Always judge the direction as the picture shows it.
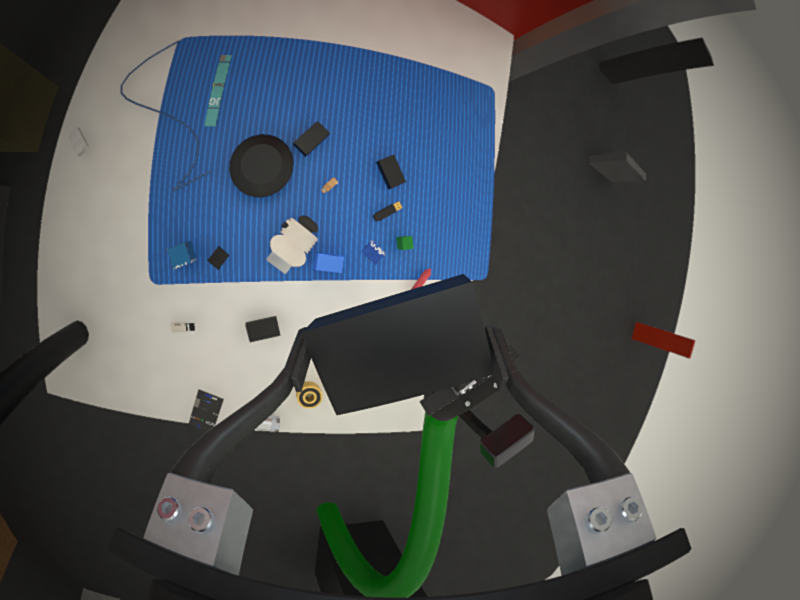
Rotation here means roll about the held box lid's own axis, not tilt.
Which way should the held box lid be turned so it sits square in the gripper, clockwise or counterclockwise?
Clockwise

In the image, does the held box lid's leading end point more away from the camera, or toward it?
Away
